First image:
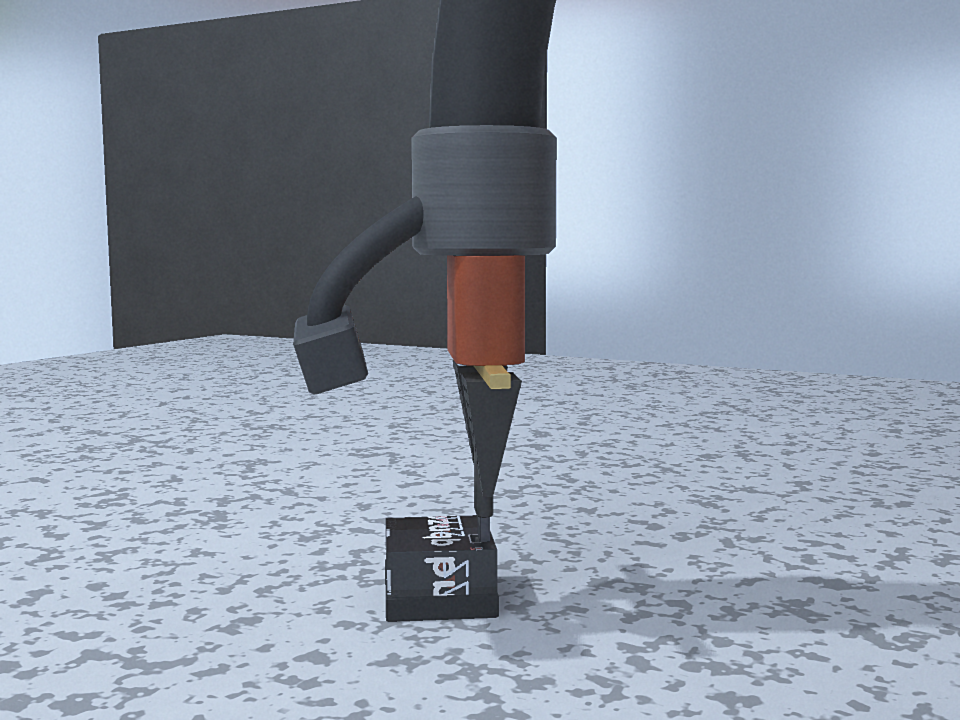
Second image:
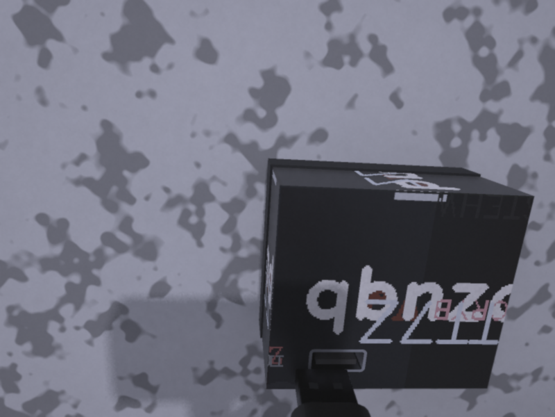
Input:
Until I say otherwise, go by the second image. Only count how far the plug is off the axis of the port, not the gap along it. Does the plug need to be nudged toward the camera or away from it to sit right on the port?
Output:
Toward it
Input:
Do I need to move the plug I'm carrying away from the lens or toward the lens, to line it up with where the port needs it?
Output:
I need to move it toward the lens.
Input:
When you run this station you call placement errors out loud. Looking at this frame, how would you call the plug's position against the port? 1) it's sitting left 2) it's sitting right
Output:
1
